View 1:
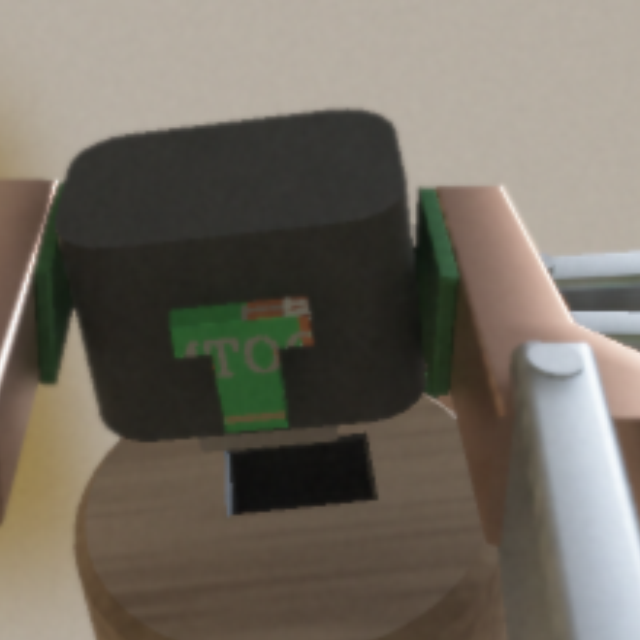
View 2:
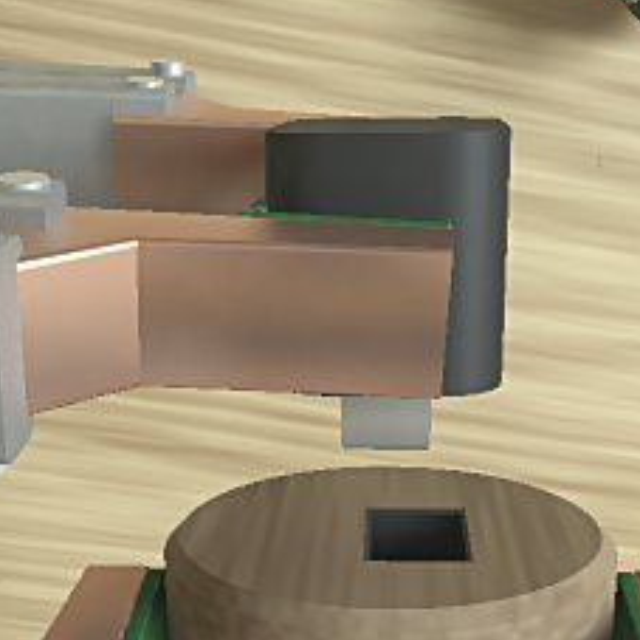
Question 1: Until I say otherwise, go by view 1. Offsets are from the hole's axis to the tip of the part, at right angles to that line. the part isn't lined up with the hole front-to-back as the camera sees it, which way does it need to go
back, away from the camera
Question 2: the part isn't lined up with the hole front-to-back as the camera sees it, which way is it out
forward, toward the camera
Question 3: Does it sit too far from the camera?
No.
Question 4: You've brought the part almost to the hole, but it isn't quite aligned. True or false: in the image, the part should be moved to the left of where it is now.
False
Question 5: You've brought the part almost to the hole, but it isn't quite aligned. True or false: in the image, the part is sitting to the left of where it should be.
True
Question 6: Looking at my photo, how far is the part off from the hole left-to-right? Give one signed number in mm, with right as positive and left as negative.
-2 mm
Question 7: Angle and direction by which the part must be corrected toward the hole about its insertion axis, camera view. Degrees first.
2.0° counterclockwise
